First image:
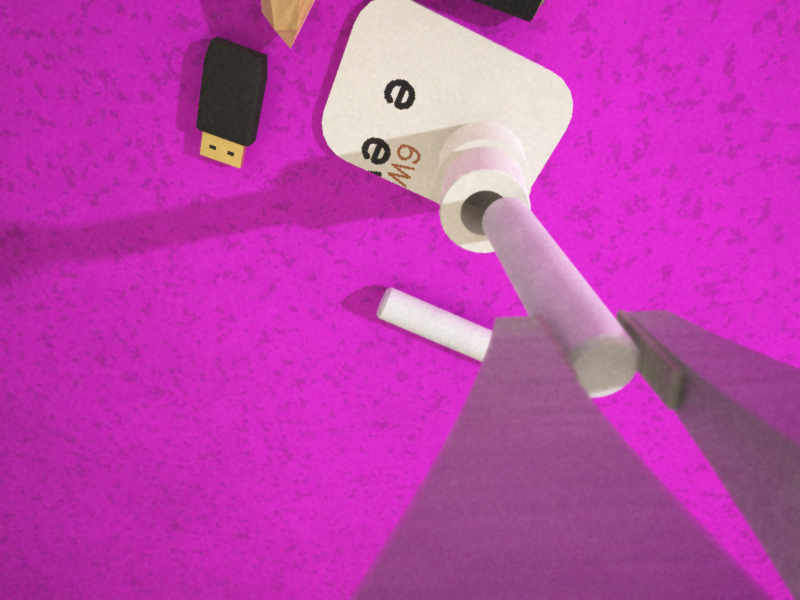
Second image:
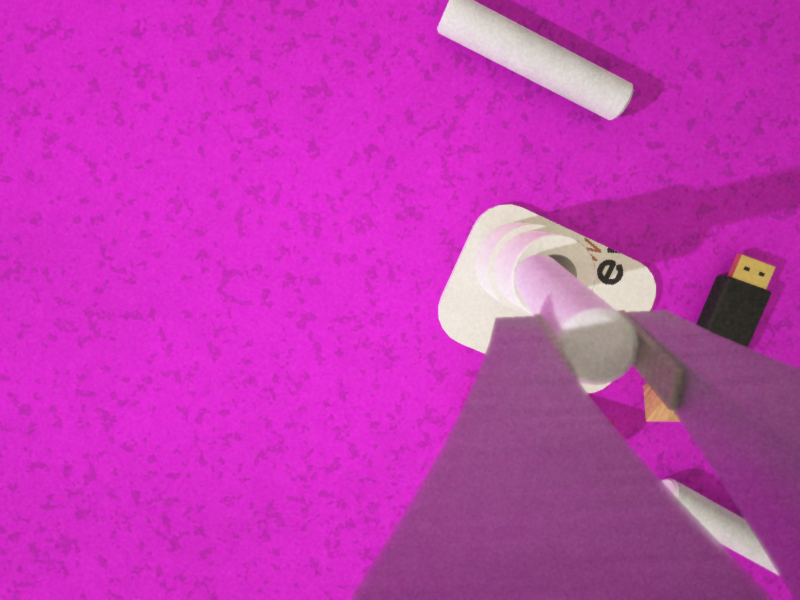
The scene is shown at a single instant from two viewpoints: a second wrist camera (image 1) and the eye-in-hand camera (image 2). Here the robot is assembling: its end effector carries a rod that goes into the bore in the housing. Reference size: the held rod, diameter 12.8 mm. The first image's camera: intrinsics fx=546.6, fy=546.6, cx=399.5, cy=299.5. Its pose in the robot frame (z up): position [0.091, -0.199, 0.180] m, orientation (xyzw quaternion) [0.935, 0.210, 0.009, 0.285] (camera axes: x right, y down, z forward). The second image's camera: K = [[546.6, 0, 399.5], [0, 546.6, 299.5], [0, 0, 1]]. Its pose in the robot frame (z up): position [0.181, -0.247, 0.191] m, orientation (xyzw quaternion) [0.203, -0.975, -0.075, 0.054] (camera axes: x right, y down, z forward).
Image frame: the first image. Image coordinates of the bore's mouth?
(484,213)
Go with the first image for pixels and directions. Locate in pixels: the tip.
(505,218)
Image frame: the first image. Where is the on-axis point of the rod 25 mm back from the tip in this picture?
(531,259)
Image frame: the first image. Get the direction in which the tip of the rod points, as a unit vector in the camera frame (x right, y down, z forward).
[-0.07, -0.50, 0.86]
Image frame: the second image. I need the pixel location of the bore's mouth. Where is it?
(554,277)
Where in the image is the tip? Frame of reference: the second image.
(537,277)
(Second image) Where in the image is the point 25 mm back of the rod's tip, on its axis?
(553,295)
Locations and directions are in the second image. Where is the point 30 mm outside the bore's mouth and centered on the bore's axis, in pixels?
(601,294)
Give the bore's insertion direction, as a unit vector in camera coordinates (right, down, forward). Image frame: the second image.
[-0.08, -0.17, 0.98]
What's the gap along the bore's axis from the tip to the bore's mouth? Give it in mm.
2.0 mm
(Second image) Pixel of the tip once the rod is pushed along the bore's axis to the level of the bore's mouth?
(535,276)
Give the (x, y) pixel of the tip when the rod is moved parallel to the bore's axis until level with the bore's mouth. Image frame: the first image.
(504,215)
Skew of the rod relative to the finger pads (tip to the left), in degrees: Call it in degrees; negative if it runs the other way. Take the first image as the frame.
5
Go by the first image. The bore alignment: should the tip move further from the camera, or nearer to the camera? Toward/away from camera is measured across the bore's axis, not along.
nearer
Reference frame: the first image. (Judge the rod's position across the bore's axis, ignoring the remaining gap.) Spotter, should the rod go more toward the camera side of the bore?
Yes
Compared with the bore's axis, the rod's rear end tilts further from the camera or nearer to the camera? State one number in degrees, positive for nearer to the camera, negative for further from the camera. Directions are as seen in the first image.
1
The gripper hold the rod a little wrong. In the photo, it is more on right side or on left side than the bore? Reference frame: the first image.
Right side
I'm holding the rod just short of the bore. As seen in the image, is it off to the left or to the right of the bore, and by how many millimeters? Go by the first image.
To the right, 5.2 mm
